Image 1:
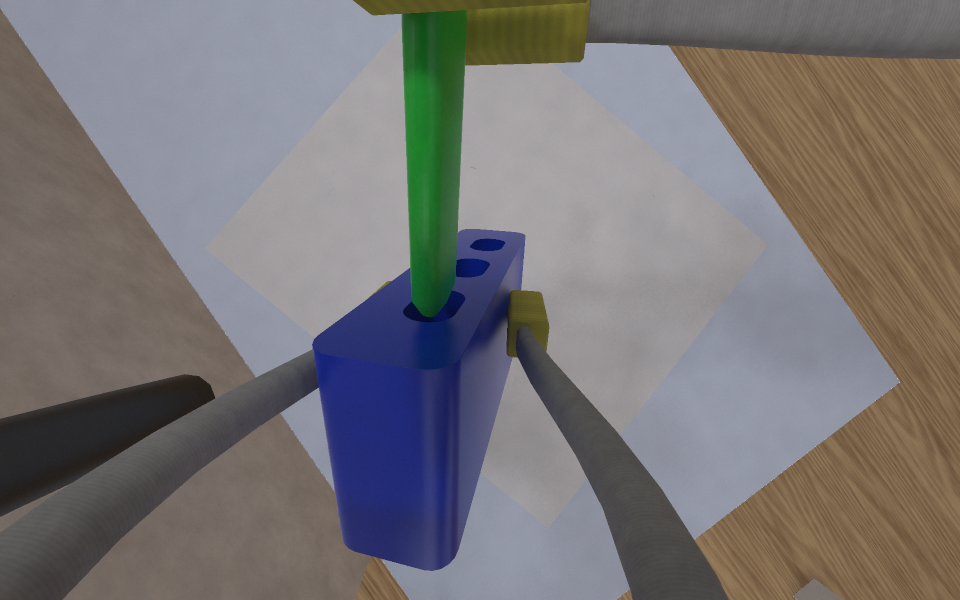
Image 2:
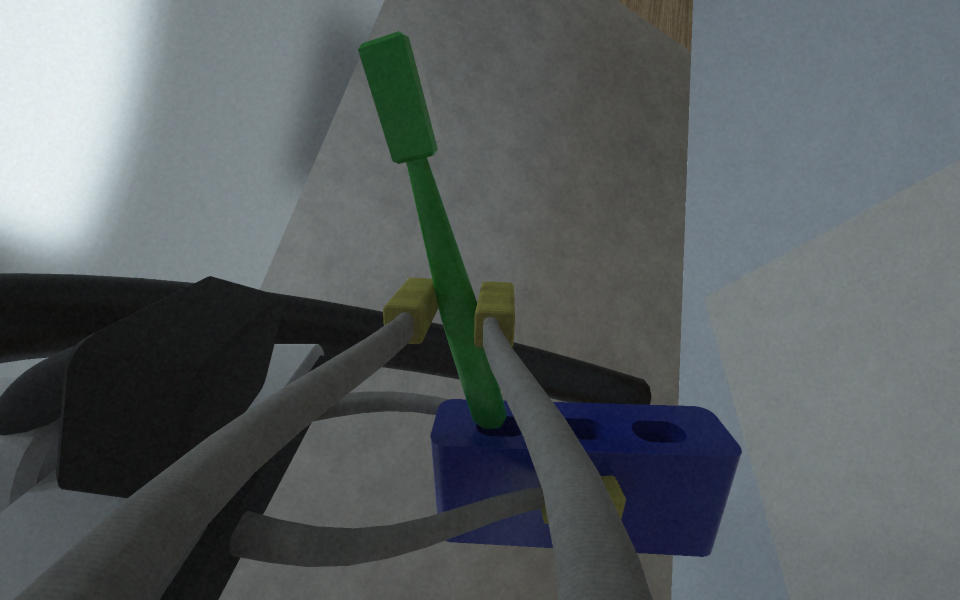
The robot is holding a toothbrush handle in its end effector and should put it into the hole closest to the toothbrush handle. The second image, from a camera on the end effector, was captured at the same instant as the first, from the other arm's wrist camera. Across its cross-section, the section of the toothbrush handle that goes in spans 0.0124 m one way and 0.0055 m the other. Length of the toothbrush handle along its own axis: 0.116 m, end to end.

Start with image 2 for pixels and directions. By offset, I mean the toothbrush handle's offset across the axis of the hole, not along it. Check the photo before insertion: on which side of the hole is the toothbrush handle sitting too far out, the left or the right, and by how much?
The left, 3.1 mm
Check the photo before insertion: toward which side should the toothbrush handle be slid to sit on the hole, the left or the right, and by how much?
The right, 3.1 mm
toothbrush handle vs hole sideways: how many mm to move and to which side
3.1 mm, right
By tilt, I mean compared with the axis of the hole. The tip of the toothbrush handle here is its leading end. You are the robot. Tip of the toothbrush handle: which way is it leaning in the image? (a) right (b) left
a
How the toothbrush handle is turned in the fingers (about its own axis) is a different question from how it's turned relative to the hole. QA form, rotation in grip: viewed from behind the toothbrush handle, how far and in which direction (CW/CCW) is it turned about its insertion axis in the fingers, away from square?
6° CW
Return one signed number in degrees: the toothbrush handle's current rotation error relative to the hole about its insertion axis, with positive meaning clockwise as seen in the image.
6
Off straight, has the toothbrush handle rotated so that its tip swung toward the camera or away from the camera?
Away from the camera
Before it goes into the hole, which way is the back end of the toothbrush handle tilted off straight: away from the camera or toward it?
The back end is tilted 5° toward the camera.
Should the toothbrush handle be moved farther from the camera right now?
Yes
